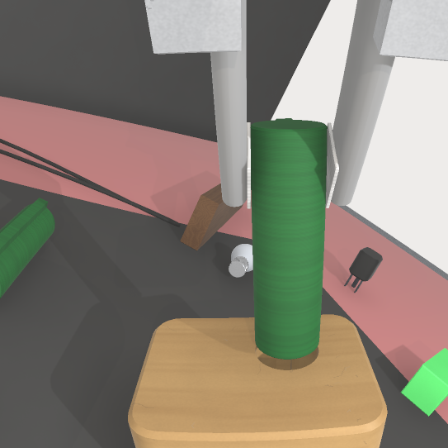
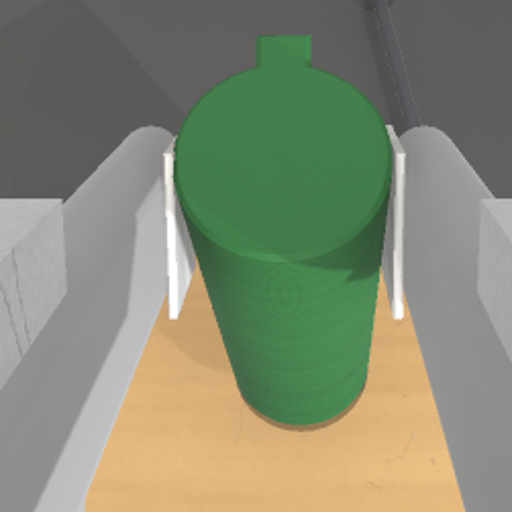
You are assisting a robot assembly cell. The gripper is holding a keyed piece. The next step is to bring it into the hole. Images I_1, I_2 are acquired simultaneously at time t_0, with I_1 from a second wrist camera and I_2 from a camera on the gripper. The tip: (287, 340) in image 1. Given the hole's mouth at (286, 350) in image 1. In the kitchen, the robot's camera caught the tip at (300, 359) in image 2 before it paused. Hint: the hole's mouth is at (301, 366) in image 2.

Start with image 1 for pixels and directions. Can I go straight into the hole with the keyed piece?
Yes. It's lined up and straight, so slide it straight in.
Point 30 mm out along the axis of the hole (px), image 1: (288, 284)
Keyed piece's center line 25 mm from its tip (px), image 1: (287, 285)
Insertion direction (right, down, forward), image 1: [0.02, 0.95, 0.30]
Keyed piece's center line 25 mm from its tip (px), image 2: (296, 317)
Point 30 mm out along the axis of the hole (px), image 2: (296, 316)
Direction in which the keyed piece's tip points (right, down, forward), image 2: [0.01, 0.43, 0.90]
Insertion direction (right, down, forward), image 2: [0.00, 0.44, 0.90]
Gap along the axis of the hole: 5 mm
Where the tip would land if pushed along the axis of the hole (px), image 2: (301, 366)
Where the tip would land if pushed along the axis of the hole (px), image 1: (286, 350)
